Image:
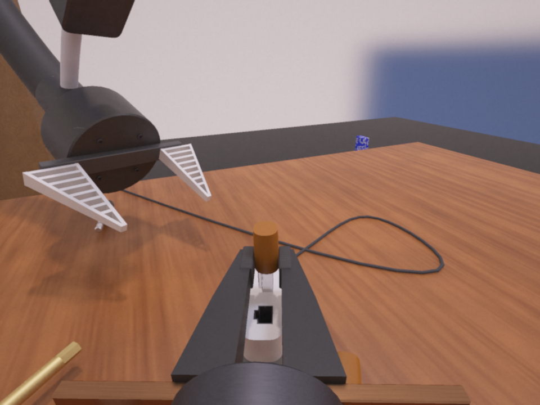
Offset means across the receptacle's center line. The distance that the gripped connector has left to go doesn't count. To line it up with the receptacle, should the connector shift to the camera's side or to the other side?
the camera's side

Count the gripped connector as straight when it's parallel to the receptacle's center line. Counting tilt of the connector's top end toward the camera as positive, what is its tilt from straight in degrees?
3°

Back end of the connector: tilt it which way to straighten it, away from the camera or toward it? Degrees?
Away from the camera, 3°

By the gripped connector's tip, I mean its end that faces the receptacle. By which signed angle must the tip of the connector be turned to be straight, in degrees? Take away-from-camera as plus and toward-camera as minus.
-3°

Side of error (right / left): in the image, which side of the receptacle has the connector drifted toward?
Right

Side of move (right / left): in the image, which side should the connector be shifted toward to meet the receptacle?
Left

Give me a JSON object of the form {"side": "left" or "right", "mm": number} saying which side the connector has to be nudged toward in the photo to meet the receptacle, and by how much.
{"side": "left", "mm": 2.0}
